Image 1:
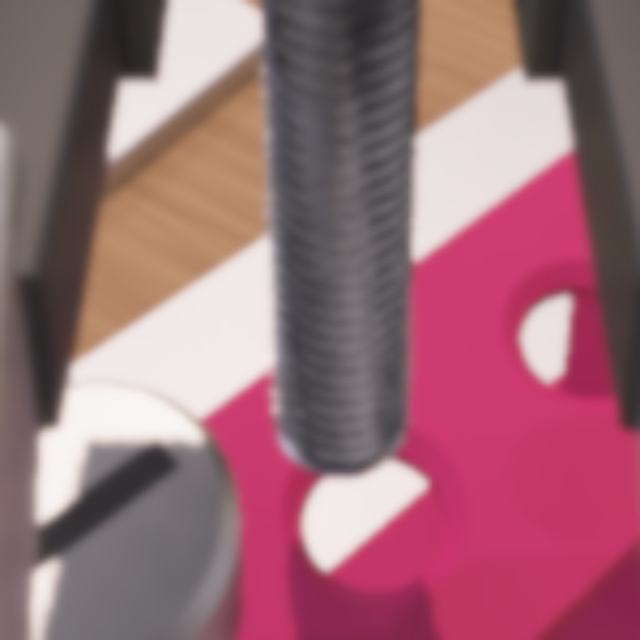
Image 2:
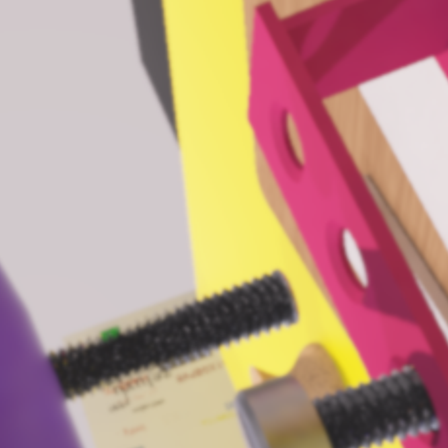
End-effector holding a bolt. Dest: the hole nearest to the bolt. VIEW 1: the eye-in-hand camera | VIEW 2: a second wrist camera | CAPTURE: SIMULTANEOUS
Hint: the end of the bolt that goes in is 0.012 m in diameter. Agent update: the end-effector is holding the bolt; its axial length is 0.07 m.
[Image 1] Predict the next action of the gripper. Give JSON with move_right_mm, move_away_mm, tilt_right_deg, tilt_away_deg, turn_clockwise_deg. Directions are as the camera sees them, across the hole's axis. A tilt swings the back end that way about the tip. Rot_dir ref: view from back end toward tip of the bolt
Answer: {"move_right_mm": 3.0, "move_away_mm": -1.0, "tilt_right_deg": 0, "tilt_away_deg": 0, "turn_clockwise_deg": 0}
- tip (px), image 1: (341, 418)
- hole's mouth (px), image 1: (375, 508)
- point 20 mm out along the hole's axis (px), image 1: (377, 362)
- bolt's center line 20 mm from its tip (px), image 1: (341, 260)
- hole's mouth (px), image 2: (345, 262)
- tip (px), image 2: (288, 296)
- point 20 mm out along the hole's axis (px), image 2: (240, 299)
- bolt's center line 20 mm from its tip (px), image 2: (187, 331)
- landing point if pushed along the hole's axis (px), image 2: (346, 275)
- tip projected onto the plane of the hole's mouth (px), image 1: (341, 496)
